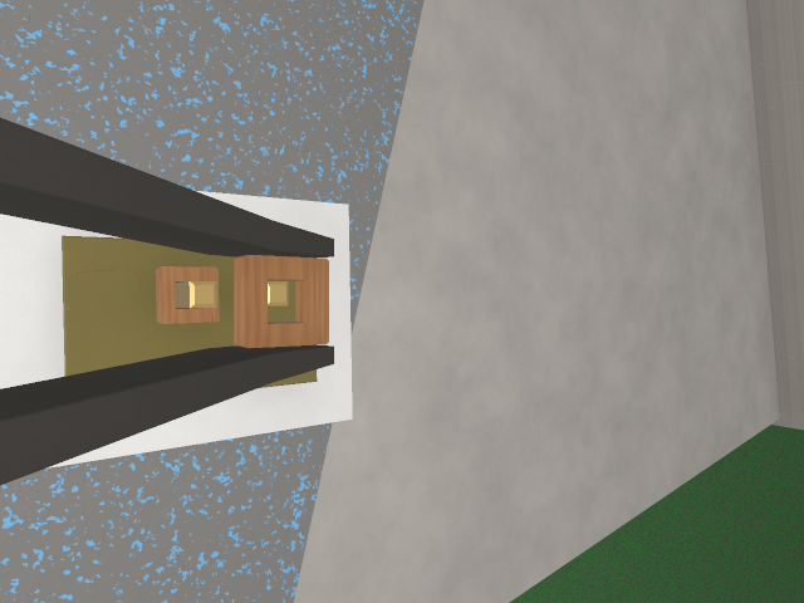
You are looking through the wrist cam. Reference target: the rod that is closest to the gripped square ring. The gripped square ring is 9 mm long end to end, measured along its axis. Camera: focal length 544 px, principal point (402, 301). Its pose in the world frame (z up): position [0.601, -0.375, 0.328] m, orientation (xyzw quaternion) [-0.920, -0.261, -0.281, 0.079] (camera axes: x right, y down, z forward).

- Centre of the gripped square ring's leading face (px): (275, 301)
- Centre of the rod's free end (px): (204, 294)
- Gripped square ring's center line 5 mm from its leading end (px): (282, 301)
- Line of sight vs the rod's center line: 14°
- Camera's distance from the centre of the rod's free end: 21.9 cm
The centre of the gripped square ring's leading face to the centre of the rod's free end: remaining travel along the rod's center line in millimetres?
Unclear when looking along the axis: about 59 to 82 mm. A side view would help.
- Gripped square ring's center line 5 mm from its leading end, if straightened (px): (282, 301)
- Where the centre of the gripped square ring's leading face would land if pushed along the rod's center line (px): (208, 301)
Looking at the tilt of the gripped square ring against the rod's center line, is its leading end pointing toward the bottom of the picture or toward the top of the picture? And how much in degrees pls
0°
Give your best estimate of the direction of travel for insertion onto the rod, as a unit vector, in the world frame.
[0.00, 0.00, -1.00]
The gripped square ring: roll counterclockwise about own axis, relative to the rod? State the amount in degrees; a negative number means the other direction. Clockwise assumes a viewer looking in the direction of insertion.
-1
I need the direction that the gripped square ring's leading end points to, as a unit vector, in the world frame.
[0.00, 0.00, -1.00]
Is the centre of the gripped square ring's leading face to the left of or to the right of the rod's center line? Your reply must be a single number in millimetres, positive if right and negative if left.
+1
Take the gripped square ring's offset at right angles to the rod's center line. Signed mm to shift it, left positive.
1 mm
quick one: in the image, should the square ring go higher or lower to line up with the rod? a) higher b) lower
a
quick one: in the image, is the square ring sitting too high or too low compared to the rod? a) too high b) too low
b
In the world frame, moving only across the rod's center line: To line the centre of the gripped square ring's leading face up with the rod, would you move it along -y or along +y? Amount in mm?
2 mm +y
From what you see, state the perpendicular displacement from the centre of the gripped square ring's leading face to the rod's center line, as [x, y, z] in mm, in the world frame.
[-2.5, 1.5, 0.0]
